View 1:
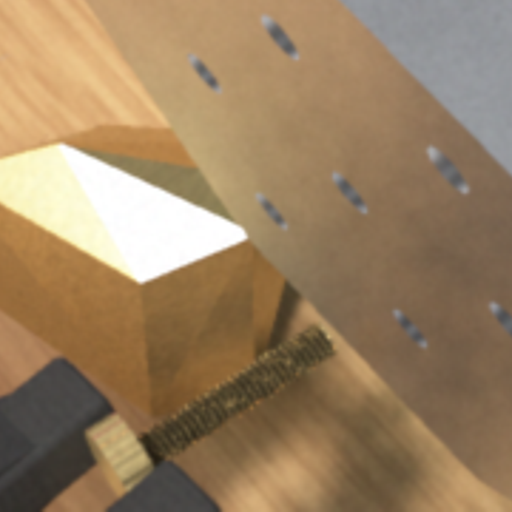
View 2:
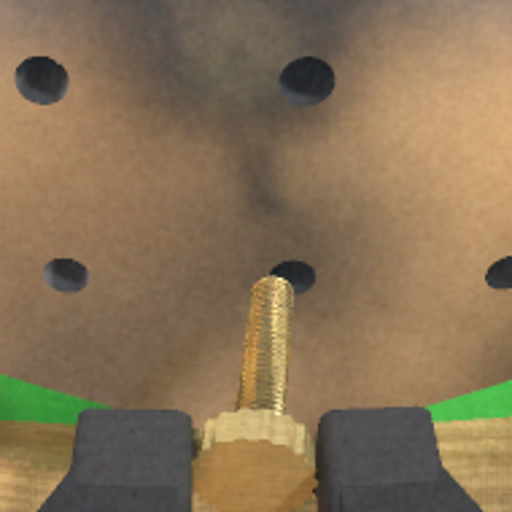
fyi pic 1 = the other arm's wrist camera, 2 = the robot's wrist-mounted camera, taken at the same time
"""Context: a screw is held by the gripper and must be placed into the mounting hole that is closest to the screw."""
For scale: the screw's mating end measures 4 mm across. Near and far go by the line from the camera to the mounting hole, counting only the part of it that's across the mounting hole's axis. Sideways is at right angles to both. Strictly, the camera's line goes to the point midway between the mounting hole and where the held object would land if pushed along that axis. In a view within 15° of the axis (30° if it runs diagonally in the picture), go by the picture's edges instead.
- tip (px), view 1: (327, 337)
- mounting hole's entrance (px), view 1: (410, 328)
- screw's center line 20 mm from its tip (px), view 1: (135, 460)
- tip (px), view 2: (272, 292)
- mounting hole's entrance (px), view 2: (292, 278)
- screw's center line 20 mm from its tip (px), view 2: (255, 456)
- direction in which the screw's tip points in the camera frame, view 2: [0.13, -0.44, 0.89]
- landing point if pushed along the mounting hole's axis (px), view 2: (269, 244)
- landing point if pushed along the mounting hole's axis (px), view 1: (383, 289)

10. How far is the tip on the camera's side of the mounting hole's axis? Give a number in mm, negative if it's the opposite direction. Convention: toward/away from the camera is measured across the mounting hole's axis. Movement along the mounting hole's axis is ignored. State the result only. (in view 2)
4.9

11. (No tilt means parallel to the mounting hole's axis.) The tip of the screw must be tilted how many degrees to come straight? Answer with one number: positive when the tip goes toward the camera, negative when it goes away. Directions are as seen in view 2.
+6°
